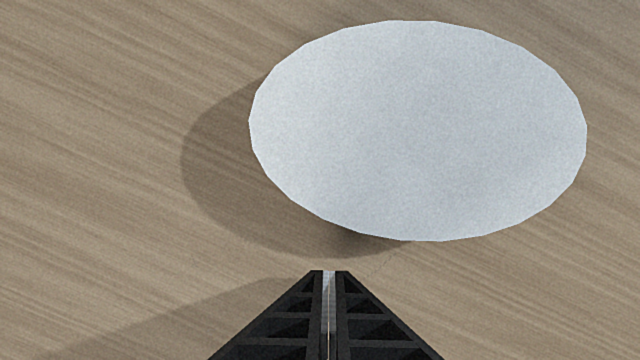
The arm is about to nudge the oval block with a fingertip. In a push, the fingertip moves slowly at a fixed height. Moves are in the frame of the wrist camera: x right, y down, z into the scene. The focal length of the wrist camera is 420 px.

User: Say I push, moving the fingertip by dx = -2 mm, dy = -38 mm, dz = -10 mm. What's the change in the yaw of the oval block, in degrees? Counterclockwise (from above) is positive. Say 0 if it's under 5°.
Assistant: -22
